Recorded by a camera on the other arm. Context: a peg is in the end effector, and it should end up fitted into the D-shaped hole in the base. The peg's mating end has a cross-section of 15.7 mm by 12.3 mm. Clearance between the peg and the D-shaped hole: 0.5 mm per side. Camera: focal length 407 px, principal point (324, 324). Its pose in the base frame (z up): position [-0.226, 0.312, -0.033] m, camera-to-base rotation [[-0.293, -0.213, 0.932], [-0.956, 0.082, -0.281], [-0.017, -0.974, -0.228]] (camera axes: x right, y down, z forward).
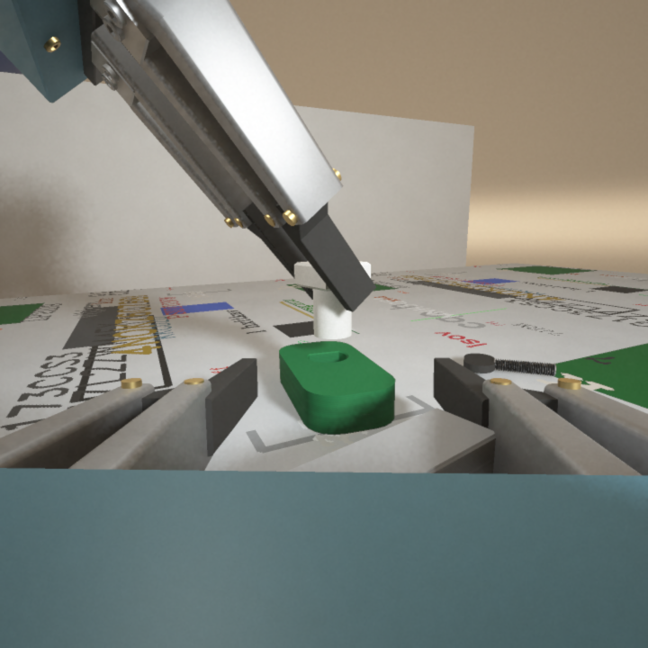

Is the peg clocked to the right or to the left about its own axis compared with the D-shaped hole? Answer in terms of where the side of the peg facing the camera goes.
right
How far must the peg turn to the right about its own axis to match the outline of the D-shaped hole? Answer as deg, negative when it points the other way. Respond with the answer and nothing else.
-18
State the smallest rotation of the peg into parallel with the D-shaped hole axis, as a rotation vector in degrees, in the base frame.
[0, 0, 0]
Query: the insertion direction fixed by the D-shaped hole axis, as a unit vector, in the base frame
[0.00, 0.00, -1.00]
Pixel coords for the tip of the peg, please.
(332, 334)
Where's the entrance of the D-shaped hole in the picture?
(327, 355)
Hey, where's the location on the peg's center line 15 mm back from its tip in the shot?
(332, 298)
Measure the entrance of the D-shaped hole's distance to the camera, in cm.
17.2 cm
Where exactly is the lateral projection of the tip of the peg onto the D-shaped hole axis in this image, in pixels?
(327, 334)
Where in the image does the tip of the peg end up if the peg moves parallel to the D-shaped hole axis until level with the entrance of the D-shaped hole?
(332, 355)
